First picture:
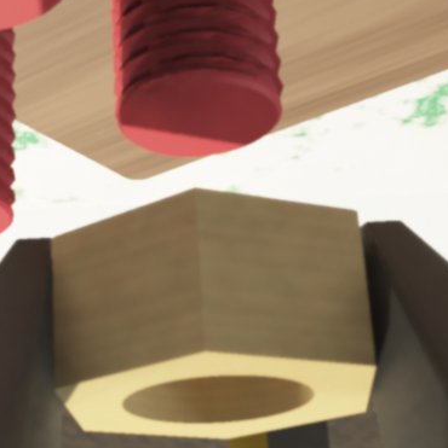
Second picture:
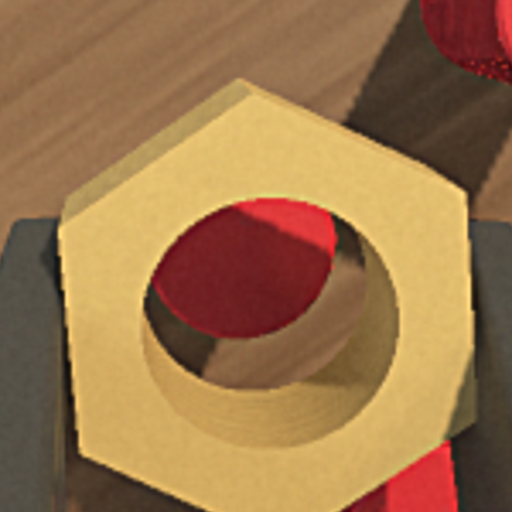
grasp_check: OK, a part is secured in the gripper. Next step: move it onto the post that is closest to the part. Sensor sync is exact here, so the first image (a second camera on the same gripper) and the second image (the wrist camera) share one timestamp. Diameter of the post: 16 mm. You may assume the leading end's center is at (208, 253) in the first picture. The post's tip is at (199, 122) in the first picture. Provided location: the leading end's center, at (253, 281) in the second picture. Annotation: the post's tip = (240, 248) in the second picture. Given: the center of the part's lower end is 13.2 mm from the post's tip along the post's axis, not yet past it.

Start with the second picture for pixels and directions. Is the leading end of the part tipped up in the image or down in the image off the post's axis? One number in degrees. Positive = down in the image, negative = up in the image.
0
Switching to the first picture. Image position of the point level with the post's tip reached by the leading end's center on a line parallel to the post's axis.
(199, 122)
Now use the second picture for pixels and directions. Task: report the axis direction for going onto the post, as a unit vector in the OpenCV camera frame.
[0.00, -0.18, 0.98]
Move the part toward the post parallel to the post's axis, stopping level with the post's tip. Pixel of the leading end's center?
(240, 248)
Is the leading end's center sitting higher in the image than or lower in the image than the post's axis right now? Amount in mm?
0 mm
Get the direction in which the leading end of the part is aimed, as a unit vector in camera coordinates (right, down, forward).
[0.00, -0.18, 0.98]
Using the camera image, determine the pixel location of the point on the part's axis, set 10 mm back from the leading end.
(265, 312)
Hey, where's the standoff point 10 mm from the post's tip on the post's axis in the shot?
(249, 273)
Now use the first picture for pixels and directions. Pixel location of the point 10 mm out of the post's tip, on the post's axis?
(205, 220)
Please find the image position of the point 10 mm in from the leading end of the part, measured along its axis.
(215, 360)
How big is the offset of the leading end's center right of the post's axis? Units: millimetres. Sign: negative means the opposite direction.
0
